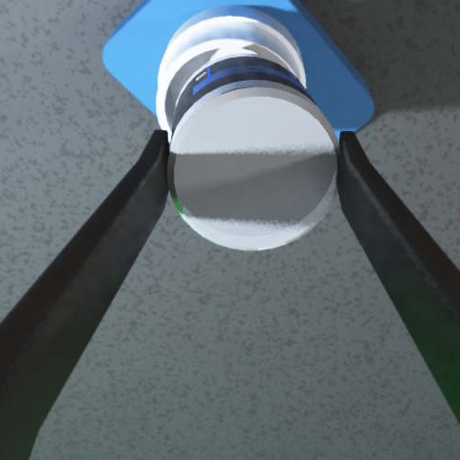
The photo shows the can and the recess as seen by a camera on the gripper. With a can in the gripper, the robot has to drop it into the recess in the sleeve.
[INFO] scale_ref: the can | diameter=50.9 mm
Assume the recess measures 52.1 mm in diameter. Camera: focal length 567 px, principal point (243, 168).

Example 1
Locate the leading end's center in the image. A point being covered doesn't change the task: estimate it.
(242, 120)
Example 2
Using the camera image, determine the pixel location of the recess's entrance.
(230, 110)
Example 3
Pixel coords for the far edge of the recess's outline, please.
(227, 165)
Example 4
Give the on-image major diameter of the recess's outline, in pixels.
131 px
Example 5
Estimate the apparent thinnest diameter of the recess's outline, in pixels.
117 px
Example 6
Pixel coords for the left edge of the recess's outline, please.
(164, 106)
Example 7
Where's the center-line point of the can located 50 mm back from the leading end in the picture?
(255, 172)
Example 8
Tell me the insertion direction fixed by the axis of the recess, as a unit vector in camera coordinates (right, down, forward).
[0.02, -0.54, 0.84]
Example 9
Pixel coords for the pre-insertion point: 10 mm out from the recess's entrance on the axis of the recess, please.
(229, 122)
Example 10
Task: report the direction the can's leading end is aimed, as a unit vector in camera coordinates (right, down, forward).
[-0.07, -0.38, 0.92]
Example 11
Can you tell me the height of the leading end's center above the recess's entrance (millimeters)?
14.1 mm
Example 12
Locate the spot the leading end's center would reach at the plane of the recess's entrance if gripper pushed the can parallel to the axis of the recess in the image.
(243, 103)
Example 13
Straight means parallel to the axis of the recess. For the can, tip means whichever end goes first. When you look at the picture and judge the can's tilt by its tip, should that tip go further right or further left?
The tip should go further right.
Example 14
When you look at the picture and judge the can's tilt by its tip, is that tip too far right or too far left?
The tip is too far left.
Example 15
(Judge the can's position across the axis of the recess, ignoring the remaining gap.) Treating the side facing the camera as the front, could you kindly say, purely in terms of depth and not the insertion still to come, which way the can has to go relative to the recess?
Toward the back
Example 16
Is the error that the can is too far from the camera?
No
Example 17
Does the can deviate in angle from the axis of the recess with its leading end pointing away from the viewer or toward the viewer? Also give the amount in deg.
Away, 11°
